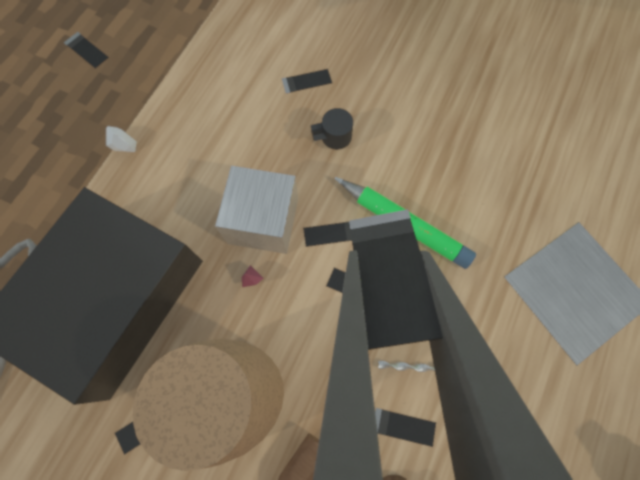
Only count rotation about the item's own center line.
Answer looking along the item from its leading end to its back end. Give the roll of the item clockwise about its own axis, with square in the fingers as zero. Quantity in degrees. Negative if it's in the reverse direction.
12

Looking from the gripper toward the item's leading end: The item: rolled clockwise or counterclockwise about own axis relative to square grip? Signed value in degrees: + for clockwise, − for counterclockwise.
-12

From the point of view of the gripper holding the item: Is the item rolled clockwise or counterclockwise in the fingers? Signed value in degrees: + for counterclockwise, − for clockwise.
12
